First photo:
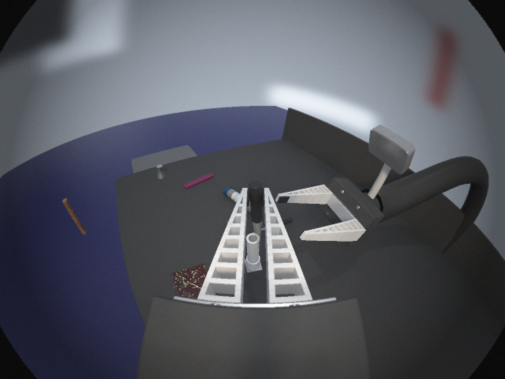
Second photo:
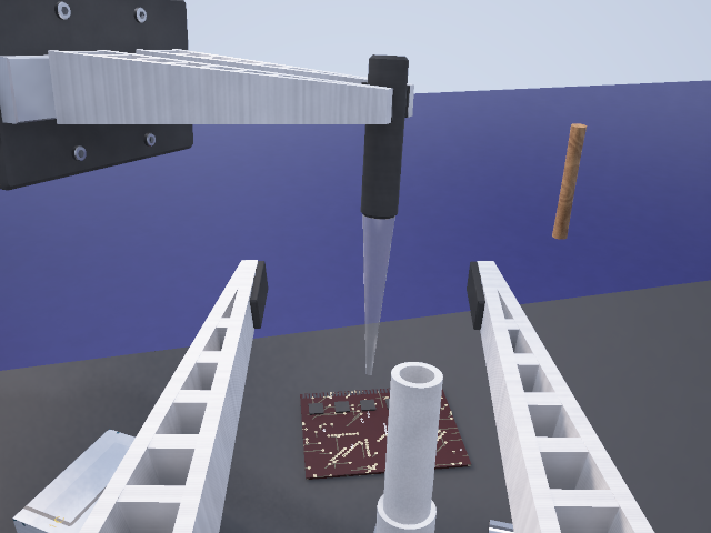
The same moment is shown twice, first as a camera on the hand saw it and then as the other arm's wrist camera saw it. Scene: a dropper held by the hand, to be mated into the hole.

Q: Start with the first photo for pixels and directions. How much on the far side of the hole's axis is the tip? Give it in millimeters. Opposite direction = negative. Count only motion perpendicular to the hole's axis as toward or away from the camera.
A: -14
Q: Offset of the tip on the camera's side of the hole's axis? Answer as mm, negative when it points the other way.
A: 14
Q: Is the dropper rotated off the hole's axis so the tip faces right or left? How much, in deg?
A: 2° right
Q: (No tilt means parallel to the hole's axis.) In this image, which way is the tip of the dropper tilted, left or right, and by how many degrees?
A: Right, 2 degrees
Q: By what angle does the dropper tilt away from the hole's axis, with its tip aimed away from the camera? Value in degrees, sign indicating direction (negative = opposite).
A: 0
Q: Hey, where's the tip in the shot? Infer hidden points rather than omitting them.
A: (258, 247)
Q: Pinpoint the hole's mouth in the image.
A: (252, 238)
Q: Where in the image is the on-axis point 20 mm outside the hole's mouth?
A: (252, 228)
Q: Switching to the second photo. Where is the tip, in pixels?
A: (368, 373)
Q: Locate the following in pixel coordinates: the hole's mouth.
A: (417, 374)
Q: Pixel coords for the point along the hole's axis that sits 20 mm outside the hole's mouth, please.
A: (421, 317)
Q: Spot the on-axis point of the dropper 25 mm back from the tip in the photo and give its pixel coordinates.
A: (373, 300)
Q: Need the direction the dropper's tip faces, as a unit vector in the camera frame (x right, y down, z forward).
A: [-0.05, 0.95, 0.30]
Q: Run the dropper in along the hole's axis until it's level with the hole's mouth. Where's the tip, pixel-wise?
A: (368, 374)
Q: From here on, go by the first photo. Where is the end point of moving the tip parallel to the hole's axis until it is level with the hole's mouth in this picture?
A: (258, 247)
